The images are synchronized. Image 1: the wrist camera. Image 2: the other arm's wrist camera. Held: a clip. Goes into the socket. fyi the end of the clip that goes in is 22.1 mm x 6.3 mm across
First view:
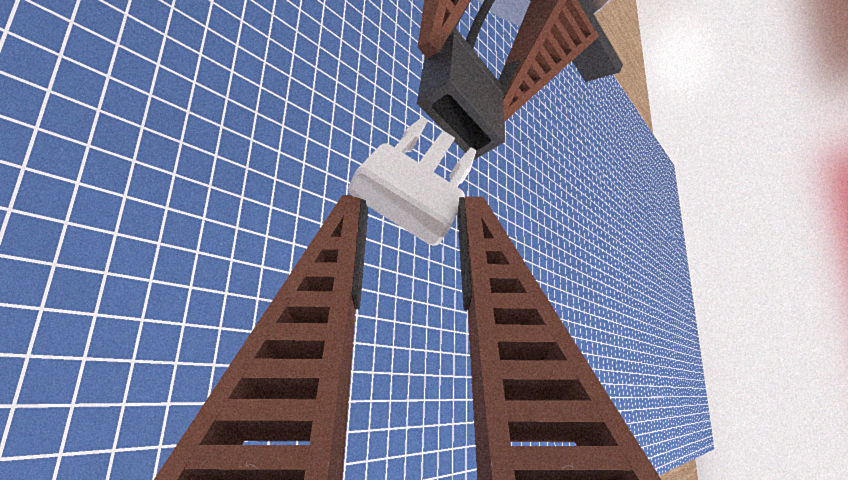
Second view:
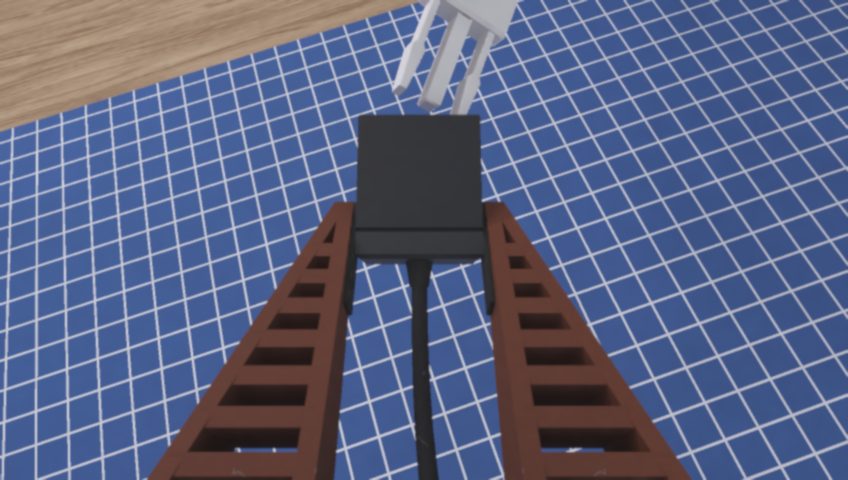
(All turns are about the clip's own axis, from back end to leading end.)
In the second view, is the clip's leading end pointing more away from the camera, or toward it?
toward
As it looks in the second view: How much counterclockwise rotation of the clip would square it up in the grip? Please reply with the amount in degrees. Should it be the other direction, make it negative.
-26
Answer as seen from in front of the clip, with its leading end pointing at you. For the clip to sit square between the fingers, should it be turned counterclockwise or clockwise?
clockwise
